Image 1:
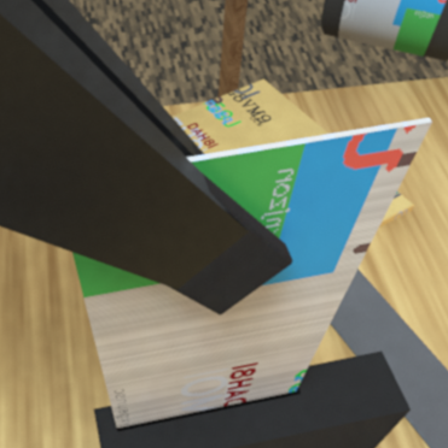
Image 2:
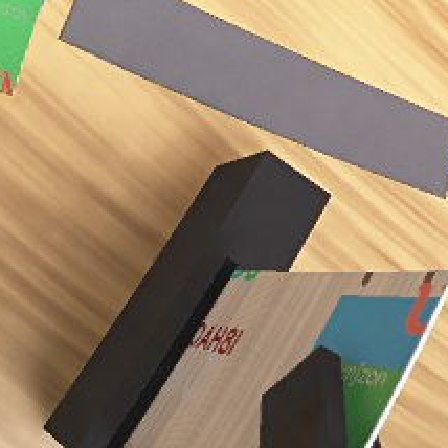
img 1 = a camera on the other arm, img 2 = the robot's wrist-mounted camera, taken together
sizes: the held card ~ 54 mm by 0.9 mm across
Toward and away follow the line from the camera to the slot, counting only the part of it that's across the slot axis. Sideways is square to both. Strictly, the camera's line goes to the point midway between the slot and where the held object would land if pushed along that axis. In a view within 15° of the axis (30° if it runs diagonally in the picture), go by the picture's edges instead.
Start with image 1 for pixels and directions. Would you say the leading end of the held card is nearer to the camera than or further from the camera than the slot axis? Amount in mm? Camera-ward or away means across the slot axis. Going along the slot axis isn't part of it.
1.7 mm nearer

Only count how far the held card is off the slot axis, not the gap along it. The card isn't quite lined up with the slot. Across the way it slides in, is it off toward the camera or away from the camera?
toward

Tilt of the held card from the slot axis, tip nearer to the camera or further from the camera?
further

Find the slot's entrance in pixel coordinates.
(209, 407)

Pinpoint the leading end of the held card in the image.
(207, 408)

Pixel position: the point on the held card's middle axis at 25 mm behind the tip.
(214, 366)

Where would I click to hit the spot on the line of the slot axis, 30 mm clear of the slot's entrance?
(216, 351)

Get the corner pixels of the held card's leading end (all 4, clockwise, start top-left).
(121, 424), (290, 389), (291, 392), (121, 427)

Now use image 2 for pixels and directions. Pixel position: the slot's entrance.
(173, 355)

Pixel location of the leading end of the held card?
(179, 363)

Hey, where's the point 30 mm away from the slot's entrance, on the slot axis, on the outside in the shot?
(219, 366)

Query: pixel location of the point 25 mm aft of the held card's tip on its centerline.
(222, 376)

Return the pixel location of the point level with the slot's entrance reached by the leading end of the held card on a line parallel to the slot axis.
(176, 362)

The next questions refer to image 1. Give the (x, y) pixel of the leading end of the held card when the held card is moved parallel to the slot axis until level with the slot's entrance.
(206, 412)

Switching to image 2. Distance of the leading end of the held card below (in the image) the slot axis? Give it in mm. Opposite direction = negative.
1.5
